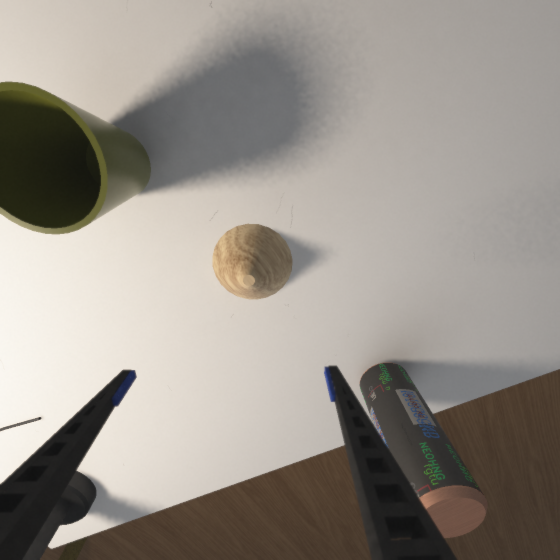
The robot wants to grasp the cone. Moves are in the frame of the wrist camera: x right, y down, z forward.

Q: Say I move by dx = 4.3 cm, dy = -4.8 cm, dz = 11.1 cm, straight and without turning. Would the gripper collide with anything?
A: Yes.
